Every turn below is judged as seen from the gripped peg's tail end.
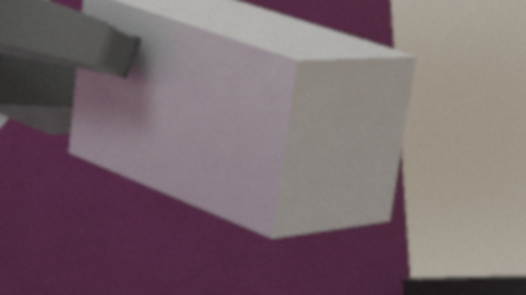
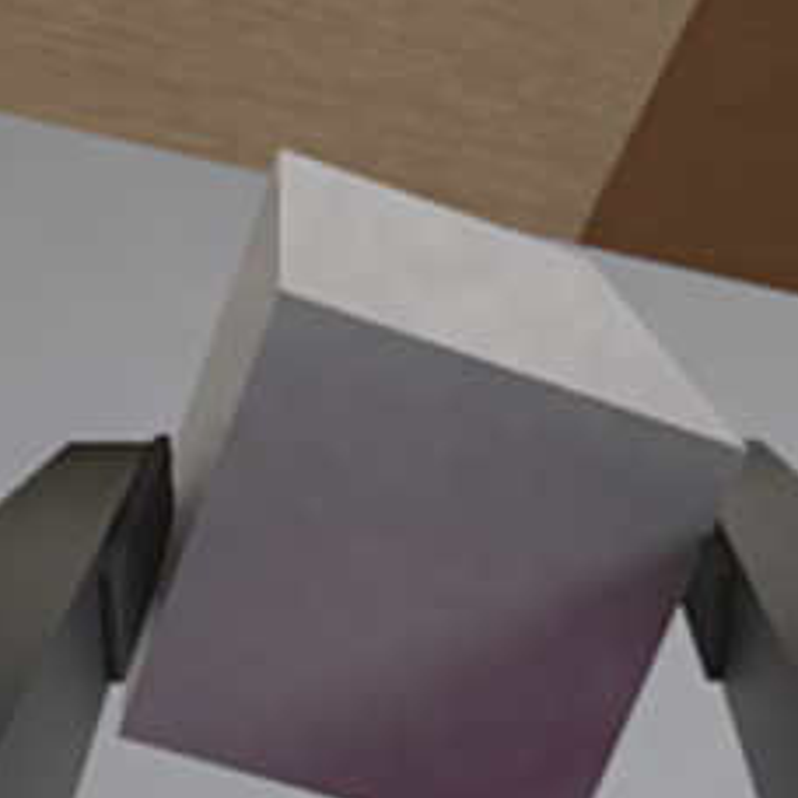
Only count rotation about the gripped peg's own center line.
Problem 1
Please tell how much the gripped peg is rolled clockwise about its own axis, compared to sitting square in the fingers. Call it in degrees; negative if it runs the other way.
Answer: 21
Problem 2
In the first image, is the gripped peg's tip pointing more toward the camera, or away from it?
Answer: toward
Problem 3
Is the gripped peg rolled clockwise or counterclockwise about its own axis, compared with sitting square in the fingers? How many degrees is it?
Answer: clockwise, 21°
